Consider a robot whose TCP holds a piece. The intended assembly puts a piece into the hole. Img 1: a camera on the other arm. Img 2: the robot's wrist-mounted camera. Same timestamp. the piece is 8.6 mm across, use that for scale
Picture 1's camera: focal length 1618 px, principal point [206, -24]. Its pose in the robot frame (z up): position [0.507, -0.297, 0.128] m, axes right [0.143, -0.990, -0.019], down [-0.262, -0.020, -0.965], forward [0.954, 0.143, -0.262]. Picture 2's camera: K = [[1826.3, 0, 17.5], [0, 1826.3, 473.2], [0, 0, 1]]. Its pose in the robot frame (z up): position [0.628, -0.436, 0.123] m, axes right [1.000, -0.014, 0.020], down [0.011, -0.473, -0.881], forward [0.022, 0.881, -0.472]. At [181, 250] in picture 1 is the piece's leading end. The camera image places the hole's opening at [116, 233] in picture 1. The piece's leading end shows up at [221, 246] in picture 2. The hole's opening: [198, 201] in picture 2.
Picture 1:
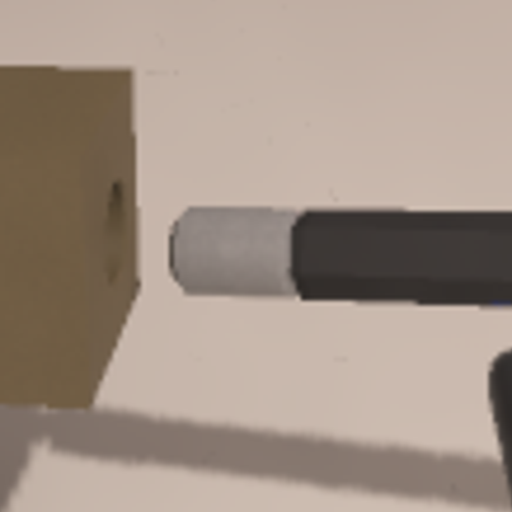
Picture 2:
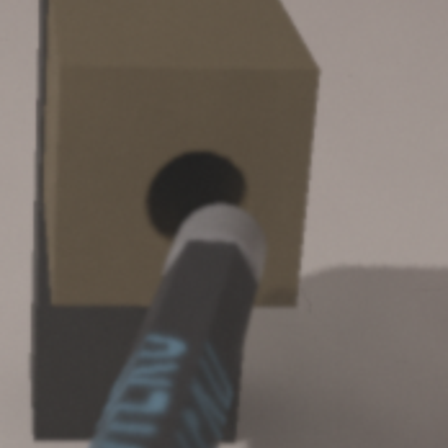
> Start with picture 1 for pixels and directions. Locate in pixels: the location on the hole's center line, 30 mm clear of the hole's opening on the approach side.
[428, 246]

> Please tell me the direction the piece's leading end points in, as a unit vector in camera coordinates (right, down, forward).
[-0.93, 0.04, 0.36]

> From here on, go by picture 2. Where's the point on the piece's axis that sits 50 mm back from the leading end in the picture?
[162, 421]

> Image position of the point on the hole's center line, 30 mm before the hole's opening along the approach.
[234, 324]

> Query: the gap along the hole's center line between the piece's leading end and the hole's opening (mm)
6.0 mm

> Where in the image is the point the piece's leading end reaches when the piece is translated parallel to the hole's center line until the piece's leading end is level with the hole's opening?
[215, 224]

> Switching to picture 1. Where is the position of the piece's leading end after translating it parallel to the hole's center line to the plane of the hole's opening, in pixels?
[120, 247]

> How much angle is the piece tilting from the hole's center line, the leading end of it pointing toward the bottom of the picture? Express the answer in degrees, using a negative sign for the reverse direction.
1

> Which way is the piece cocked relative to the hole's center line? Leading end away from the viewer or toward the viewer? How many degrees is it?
Away, 13°

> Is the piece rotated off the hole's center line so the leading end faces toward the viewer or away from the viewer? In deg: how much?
Away, 13°

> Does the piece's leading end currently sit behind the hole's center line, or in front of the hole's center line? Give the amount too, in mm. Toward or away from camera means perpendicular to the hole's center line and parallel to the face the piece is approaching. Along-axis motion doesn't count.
Behind, 2.6 mm

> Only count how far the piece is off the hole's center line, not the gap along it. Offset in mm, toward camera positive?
-2.6 mm

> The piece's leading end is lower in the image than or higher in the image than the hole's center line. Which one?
Lower

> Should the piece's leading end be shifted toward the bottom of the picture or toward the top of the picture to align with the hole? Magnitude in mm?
Up, 1.4 mm

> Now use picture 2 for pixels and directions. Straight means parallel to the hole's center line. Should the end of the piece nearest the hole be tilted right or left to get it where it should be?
left

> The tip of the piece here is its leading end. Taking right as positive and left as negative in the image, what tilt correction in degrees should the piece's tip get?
-9°

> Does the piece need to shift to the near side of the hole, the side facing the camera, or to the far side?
near
